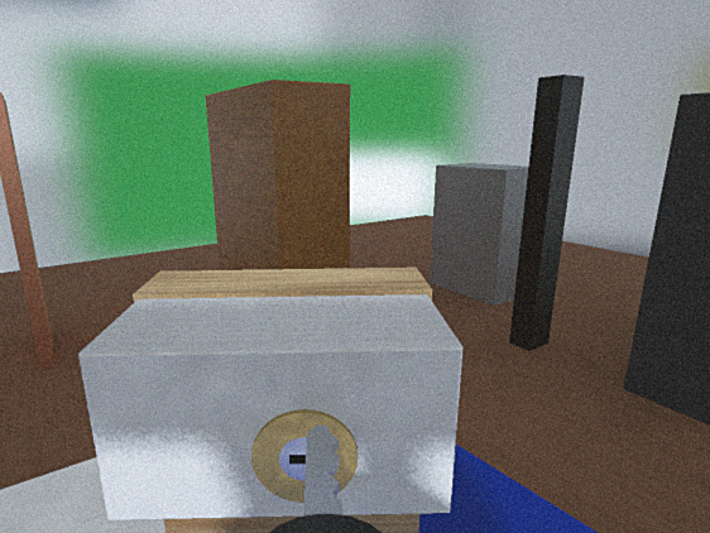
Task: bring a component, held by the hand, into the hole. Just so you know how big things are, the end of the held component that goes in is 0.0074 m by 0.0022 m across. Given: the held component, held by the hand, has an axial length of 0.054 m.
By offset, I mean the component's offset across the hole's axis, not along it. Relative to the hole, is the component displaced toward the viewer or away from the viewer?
Toward the viewer
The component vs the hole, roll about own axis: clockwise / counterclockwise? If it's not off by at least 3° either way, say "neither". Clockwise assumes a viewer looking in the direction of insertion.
neither
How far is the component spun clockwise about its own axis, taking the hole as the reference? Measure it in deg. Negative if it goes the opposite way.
0
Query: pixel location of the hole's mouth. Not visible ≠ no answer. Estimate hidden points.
[304, 459]
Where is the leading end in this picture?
[322, 428]
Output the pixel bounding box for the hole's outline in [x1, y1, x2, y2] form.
[289, 454, 320, 464]
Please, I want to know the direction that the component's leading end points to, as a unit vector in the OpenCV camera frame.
[-0.02, -0.28, 0.96]
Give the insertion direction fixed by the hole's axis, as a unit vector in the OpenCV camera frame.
[-0.01, -0.28, 0.96]
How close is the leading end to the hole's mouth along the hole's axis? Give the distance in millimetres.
4.5 mm
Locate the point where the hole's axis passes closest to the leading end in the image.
[304, 471]
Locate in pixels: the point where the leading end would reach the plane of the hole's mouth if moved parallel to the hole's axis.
[322, 417]
